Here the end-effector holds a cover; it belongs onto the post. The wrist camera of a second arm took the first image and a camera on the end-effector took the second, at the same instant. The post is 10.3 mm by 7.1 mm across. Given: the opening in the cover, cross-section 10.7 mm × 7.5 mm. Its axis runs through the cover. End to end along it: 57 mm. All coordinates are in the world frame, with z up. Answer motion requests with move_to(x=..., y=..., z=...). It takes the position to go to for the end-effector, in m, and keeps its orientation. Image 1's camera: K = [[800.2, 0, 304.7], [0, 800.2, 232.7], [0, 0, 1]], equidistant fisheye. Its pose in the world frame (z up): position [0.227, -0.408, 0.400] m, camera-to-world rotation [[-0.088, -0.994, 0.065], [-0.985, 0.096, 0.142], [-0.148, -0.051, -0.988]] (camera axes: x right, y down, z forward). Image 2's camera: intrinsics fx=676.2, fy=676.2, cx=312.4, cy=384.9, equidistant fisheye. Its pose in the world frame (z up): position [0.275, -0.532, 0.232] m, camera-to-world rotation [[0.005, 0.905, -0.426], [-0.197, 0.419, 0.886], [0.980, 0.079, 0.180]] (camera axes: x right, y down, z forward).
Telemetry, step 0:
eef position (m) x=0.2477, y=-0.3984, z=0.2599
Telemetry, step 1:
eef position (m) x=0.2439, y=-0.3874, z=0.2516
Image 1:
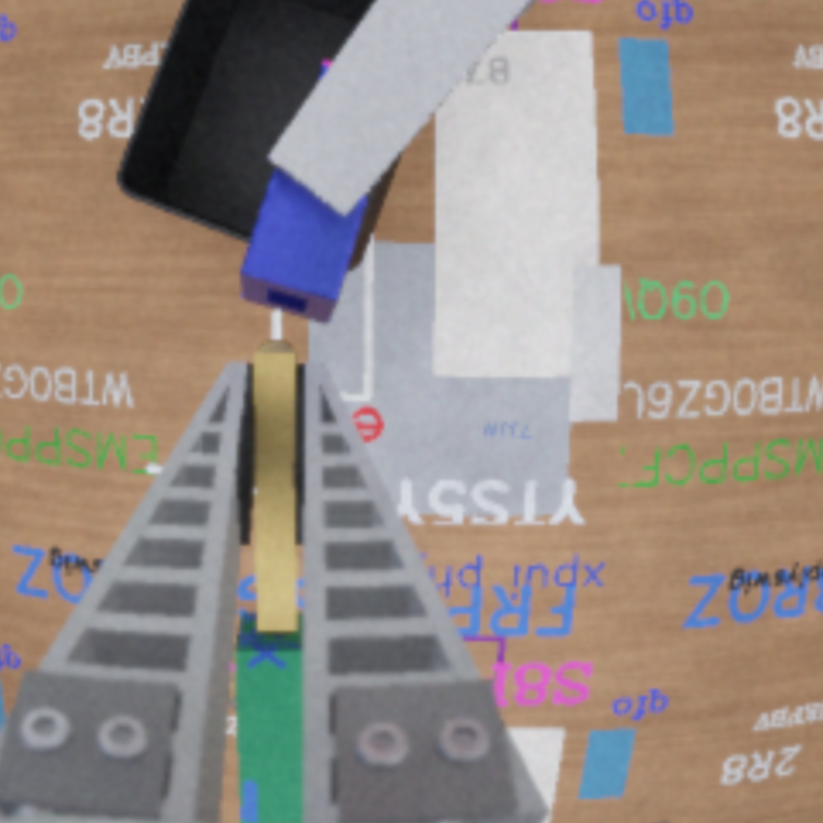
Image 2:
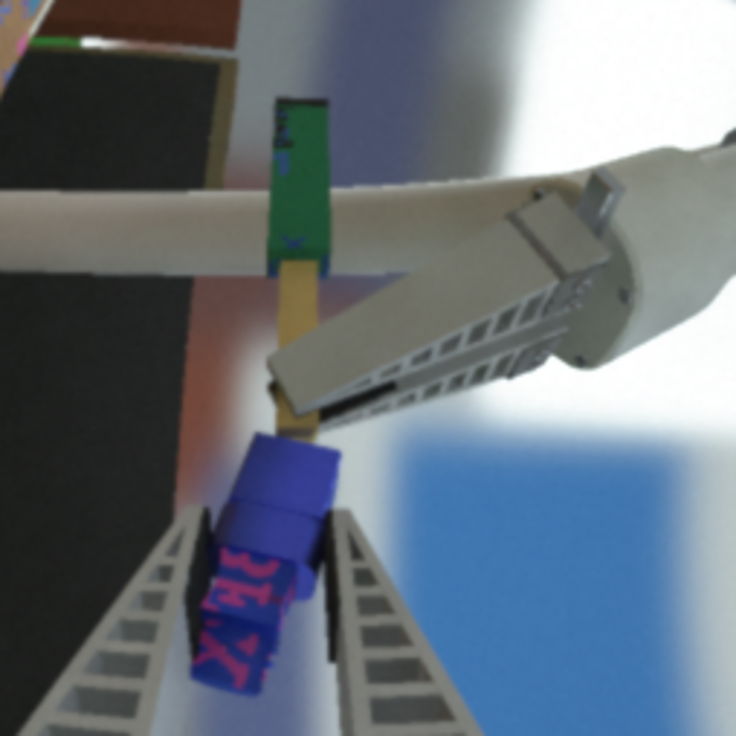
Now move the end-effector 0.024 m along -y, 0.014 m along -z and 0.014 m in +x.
move_to(x=0.2579, y=-0.4114, z=0.2376)
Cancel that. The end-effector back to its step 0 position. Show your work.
Now at x=0.2439, y=-0.3874, z=0.2516
Move by x=0.0038, y=-0.0110, z=0.0083
x: 0.2439 + 0.0038 = 0.2477
y: -0.3874 - 0.0110 = -0.3984
z: 0.2516 + 0.0083 = 0.2599
Final answer: move_to(x=0.2477, y=-0.3984, z=0.2599)
